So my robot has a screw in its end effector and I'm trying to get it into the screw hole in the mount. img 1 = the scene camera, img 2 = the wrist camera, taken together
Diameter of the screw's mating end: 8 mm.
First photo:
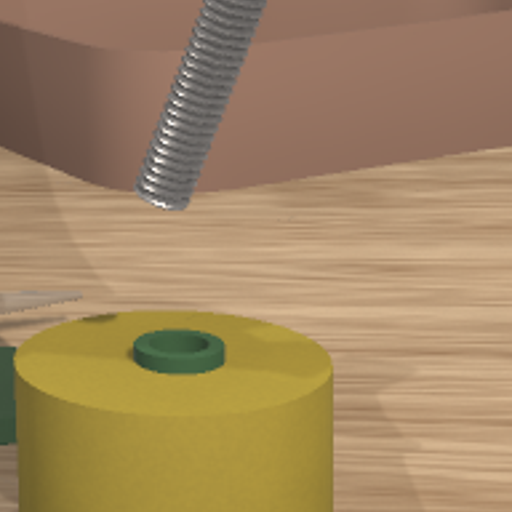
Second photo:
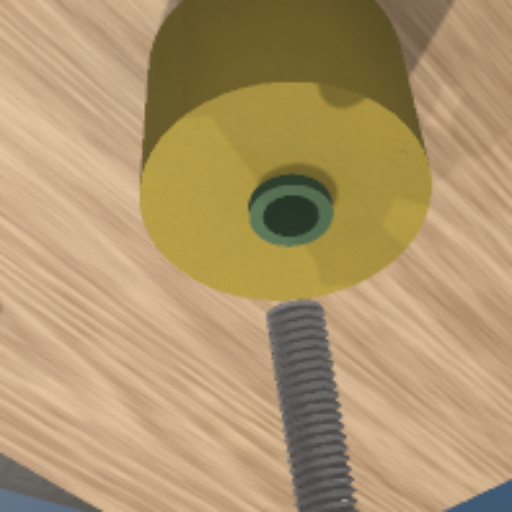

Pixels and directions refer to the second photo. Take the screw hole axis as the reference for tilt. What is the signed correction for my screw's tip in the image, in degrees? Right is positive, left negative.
4°

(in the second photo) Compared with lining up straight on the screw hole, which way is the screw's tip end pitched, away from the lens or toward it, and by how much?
Toward the lens, 21°

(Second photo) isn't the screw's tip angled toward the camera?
yes

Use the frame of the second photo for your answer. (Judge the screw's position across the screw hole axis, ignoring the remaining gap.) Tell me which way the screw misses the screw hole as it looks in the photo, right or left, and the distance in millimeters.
Left, 0.7 millimeters

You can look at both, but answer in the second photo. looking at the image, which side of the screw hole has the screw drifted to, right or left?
left

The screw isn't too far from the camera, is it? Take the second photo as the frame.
No, it isn't.
